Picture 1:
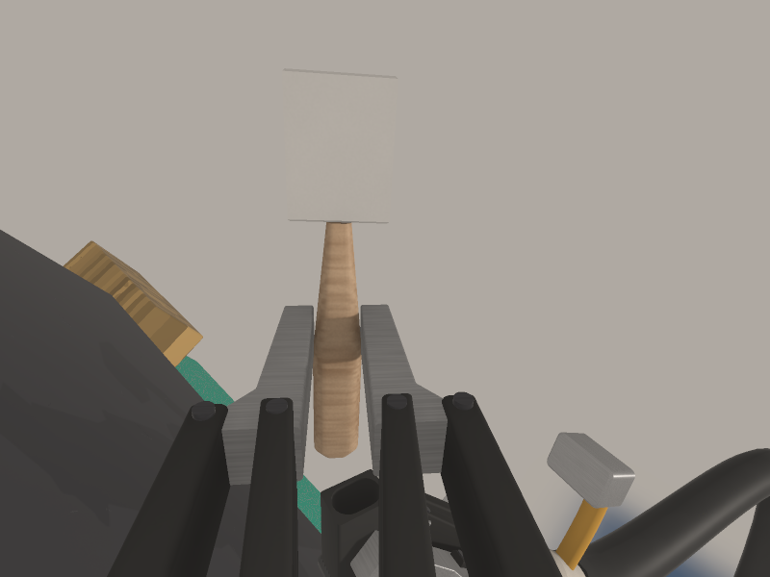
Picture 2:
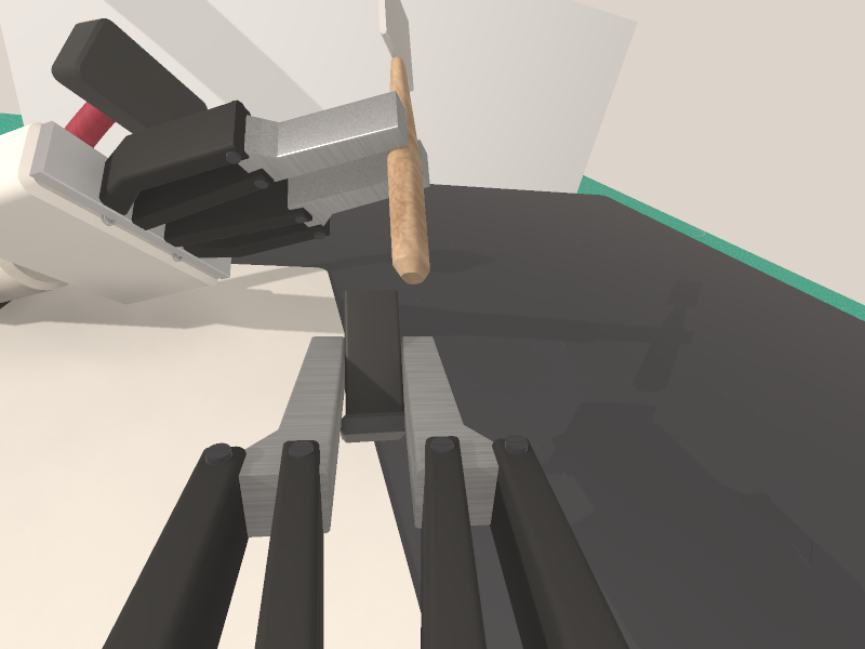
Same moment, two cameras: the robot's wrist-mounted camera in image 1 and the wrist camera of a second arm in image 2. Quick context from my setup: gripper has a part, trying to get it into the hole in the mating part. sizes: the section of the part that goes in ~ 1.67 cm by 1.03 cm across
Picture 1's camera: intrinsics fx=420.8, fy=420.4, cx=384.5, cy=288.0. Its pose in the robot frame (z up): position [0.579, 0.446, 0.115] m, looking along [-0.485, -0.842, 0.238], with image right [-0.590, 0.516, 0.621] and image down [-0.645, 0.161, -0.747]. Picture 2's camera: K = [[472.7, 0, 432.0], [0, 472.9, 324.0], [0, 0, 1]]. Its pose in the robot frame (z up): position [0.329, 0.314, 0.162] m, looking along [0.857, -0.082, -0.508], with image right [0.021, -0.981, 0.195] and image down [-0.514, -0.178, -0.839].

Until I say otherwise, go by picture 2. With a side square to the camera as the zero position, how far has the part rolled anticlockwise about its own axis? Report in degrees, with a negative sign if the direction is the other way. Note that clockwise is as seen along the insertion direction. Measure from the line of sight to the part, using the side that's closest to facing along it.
-18

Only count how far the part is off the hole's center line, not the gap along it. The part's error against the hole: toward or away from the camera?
Away

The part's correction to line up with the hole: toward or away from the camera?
Toward

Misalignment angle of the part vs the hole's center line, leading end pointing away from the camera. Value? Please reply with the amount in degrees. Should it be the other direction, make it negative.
1

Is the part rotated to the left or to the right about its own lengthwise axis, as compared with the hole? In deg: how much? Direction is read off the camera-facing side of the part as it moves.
Left, 26°
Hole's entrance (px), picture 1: (356, 495)
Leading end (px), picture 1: (336, 451)
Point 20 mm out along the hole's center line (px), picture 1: (357, 454)
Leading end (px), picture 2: (412, 278)
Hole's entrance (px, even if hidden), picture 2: (369, 304)
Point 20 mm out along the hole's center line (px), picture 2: (367, 247)
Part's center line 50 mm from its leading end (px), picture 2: (404, 151)
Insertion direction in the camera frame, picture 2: [0.08, 0.94, -0.32]
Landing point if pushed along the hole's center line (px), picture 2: (414, 305)
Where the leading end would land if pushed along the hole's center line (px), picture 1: (336, 469)

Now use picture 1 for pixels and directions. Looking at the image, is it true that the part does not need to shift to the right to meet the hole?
No

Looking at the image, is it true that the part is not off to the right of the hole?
Yes
